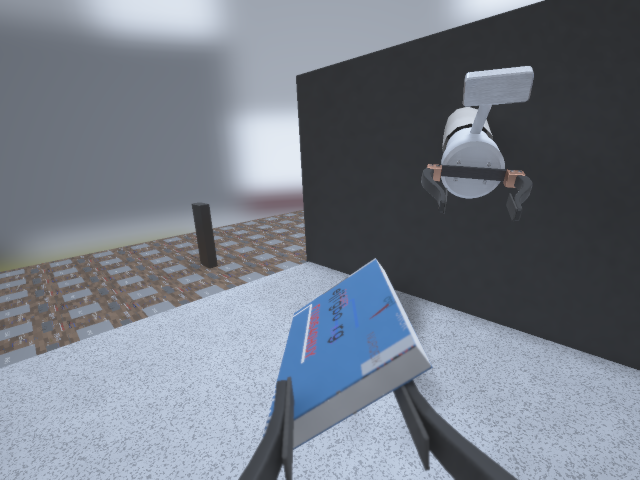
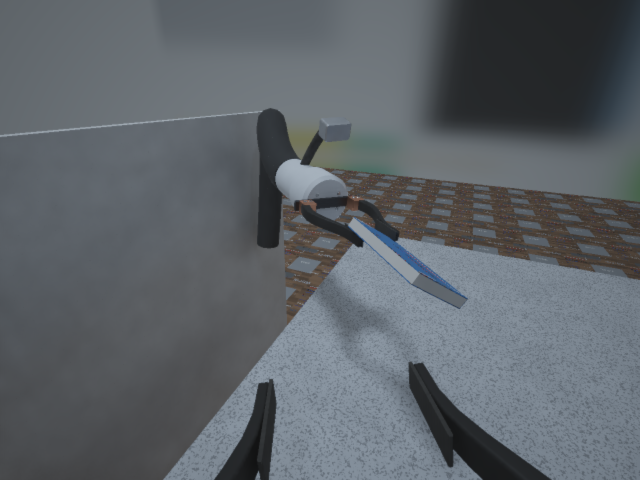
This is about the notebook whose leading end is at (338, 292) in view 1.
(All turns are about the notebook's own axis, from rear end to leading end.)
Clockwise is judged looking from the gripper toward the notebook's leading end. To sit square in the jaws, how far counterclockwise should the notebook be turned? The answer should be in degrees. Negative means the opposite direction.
-31
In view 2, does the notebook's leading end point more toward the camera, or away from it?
Toward
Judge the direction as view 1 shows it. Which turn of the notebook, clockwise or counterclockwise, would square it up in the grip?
Clockwise
